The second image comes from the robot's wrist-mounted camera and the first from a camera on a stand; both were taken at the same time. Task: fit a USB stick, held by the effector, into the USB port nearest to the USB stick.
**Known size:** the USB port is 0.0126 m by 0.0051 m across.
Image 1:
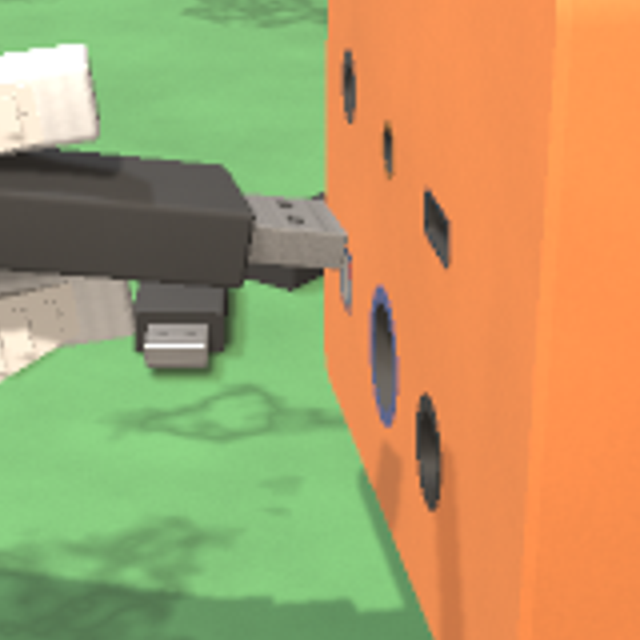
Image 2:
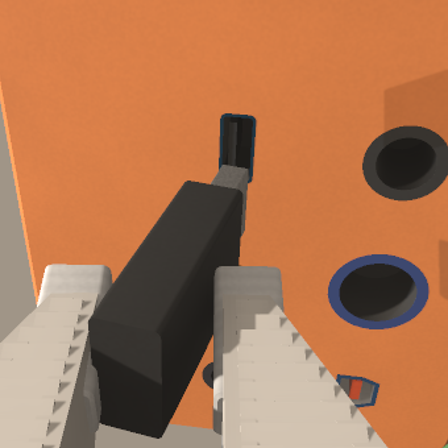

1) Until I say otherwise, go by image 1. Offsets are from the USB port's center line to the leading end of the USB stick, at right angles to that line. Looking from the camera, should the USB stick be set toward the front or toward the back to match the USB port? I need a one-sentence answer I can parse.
It should be set toward the front.
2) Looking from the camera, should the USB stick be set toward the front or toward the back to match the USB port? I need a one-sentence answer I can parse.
It should be set toward the front.
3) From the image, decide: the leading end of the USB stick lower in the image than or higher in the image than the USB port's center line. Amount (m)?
0.000 m
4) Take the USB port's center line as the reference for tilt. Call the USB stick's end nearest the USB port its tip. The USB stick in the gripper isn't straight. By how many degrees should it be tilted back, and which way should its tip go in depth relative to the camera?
7°, tip toward the camera
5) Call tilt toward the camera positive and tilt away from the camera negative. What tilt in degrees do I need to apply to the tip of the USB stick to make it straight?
+7°
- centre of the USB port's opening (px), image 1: (436, 227)
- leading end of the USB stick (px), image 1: (333, 234)
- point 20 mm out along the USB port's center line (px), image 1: (268, 236)
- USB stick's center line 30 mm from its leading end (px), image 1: (81, 212)
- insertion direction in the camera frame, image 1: [0.99, -0.07, 0.15]
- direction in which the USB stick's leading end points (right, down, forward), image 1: [0.96, 0.05, 0.28]
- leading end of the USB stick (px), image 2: (234, 198)
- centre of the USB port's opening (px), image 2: (236, 149)
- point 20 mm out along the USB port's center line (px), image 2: (222, 214)
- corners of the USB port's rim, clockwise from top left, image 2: (223, 116), (253, 118), (249, 181), (221, 178)
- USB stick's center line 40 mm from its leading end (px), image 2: (148, 344)
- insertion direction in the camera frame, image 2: [0.15, -0.68, 0.72]
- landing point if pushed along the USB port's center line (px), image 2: (242, 160)
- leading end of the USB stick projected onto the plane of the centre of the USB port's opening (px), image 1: (432, 229)
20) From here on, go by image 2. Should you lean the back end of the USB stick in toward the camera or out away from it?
away
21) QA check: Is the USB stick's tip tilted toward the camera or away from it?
The tip is tilted 3° away from the camera.
